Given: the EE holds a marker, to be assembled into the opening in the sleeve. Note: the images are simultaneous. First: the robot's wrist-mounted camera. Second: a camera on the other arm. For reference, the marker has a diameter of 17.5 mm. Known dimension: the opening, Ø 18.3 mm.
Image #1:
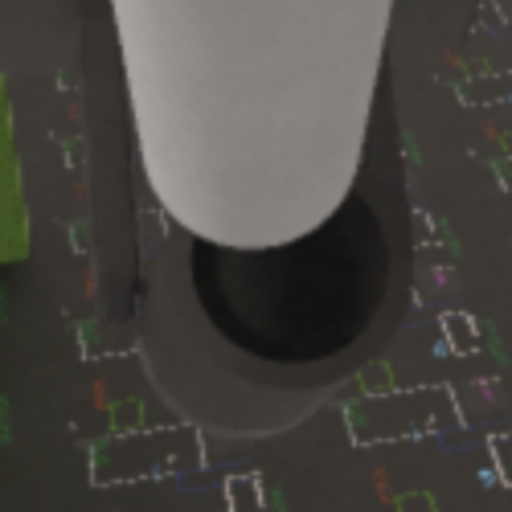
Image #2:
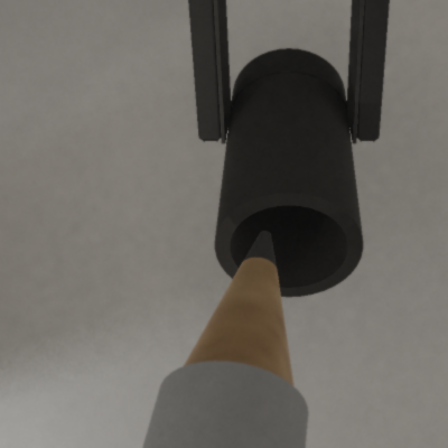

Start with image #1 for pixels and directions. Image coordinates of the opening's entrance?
(290, 262)
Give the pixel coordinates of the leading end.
(250, 205)
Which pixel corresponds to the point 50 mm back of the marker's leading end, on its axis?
(251, 73)
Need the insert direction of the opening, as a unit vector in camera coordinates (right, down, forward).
[-0.11, 0.30, 0.95]
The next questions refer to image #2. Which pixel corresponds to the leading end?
(265, 234)
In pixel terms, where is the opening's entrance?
(288, 248)
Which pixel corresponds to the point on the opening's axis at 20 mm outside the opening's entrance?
(288, 359)
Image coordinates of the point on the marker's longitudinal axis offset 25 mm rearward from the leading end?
(237, 383)
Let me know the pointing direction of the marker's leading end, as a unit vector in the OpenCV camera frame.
[0.11, -0.63, 0.77]
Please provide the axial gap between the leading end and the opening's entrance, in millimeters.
2 mm
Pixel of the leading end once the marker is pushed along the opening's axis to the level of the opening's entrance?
(265, 225)
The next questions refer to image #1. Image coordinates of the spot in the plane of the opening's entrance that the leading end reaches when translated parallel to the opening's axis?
(248, 210)
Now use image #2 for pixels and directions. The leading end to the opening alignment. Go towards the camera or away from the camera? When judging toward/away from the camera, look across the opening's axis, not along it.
Away
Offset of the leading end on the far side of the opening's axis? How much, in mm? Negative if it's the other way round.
-5
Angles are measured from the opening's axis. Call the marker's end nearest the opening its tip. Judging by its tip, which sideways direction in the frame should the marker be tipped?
Left
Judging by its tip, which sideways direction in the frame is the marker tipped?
Right
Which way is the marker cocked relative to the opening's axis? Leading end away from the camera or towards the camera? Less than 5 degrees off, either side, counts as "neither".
neither
